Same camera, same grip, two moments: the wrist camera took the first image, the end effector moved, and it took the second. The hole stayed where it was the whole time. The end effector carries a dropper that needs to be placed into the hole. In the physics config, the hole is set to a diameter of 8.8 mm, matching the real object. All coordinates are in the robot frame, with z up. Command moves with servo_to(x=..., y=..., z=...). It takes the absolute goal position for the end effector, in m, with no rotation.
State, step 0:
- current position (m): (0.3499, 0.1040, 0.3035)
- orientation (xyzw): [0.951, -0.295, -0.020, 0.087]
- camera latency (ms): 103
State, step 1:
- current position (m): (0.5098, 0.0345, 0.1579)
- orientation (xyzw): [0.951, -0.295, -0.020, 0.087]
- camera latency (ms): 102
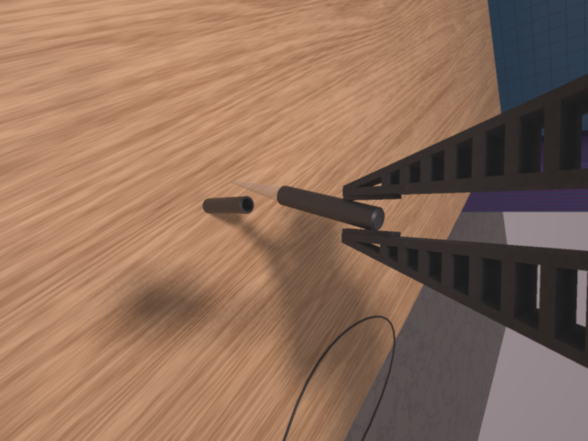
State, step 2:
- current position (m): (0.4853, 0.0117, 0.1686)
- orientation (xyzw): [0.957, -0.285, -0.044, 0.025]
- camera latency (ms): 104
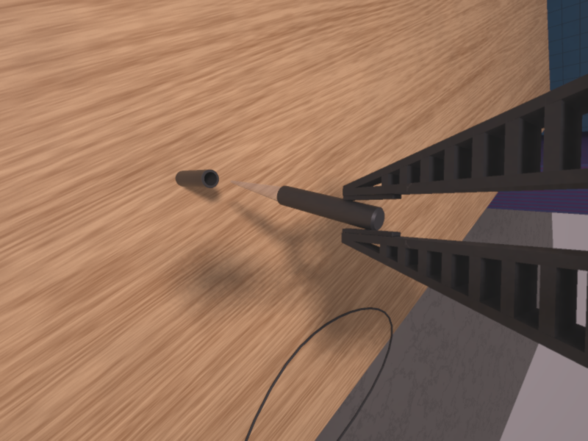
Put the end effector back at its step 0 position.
servo_to(x=0.3499, y=0.1040, z=0.3035)
